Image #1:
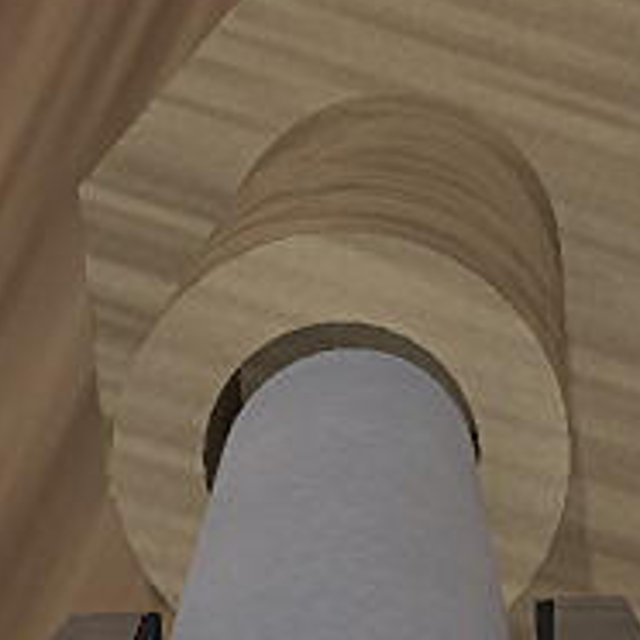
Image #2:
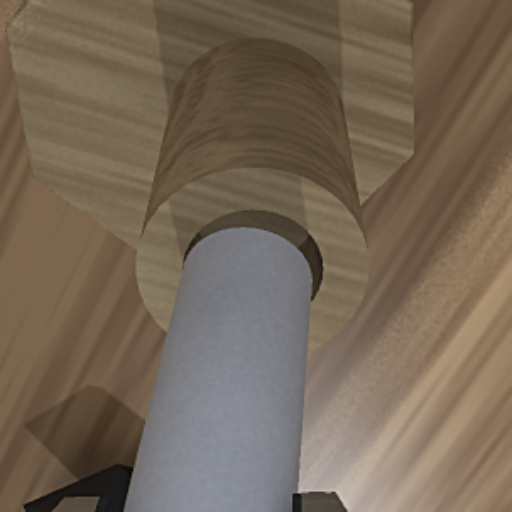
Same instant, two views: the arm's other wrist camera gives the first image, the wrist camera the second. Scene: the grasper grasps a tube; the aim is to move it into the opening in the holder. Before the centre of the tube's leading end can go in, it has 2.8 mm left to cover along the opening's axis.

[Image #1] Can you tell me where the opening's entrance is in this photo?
x=341, y=456
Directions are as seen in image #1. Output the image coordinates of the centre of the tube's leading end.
x=348, y=477
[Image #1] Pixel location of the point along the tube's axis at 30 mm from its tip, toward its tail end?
x=342, y=625
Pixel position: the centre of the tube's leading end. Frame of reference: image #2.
x=247, y=279
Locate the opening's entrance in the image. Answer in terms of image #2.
x=253, y=270
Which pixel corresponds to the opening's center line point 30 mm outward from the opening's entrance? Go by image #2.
x=249, y=420
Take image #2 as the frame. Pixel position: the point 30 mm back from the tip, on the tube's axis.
x=219, y=457
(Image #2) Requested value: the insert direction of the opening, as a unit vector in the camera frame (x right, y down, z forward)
[-0.05, -0.41, 0.91]
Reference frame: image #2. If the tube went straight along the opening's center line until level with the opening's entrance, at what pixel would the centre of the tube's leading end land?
x=247, y=268
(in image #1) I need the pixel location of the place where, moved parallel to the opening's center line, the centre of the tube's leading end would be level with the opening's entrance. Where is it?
x=352, y=462
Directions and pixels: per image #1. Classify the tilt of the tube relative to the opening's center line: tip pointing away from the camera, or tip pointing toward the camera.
away
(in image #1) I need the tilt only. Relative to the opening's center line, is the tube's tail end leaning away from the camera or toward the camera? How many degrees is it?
toward, 8 deg
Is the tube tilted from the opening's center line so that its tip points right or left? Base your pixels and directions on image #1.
left
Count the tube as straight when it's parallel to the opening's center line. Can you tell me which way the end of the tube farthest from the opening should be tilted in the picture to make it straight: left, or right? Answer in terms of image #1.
Left
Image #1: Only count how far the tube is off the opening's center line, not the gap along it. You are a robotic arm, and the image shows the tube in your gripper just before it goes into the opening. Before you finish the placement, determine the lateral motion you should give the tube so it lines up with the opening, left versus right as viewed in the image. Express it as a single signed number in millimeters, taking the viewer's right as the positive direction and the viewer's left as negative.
-0.9 mm
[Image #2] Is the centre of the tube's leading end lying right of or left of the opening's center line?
left
